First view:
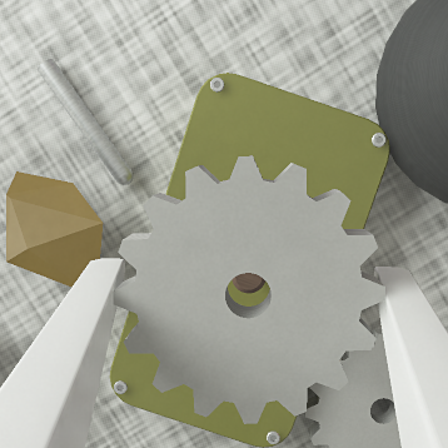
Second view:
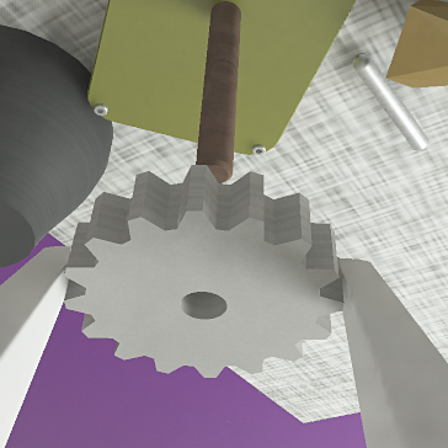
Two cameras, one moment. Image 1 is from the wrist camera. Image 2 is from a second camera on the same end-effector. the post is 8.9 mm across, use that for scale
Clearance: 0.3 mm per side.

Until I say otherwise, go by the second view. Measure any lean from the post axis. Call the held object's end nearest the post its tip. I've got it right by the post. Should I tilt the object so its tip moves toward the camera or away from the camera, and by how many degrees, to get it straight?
Tip toward the camera, 5°
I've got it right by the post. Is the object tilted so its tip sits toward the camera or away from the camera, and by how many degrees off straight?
Tip away from the camera, 5°
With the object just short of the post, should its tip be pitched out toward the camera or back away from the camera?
Out toward the camera
